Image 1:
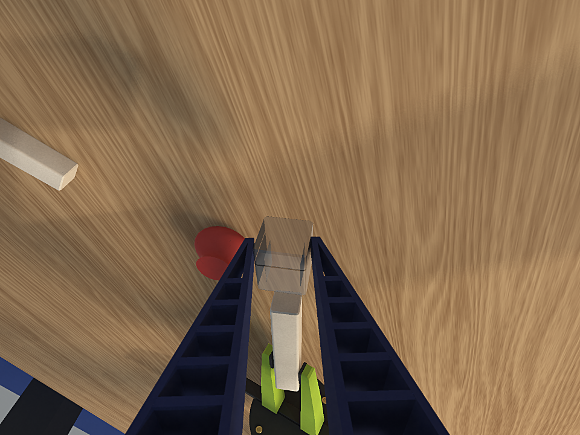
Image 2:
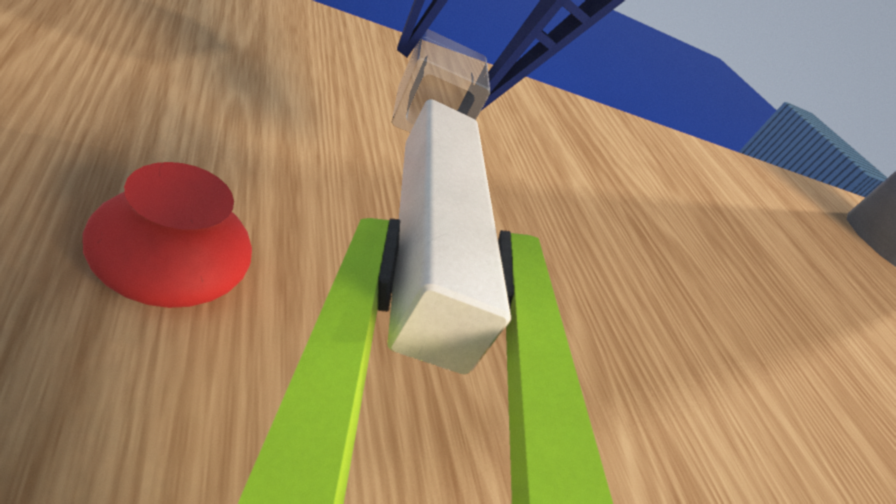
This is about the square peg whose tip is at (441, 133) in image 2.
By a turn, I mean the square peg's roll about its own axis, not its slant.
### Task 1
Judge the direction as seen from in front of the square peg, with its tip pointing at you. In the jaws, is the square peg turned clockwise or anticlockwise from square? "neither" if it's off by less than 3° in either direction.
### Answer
anticlockwise
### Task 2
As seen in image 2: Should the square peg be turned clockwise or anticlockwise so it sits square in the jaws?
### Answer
anticlockwise
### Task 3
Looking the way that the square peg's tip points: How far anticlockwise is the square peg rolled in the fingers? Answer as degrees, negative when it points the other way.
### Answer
-20.6
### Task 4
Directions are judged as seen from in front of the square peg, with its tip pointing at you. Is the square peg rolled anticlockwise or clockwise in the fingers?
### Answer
anticlockwise
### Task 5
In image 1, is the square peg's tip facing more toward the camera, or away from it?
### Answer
toward
